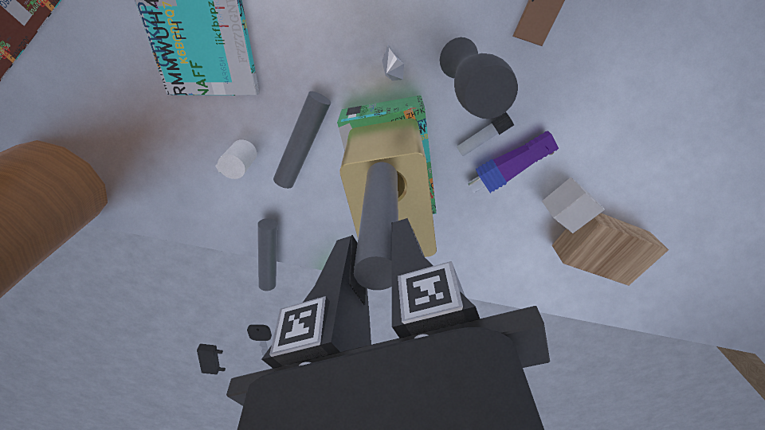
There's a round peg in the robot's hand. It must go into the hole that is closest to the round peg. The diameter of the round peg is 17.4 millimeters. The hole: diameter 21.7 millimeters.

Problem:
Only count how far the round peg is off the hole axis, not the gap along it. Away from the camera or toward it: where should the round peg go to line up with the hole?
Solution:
Away from it
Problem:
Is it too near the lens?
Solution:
Yes
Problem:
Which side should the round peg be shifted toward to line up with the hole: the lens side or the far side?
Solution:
the far side
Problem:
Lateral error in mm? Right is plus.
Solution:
-2.6 mm
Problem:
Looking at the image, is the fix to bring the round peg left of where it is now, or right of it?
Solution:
The fix is to bring it right.
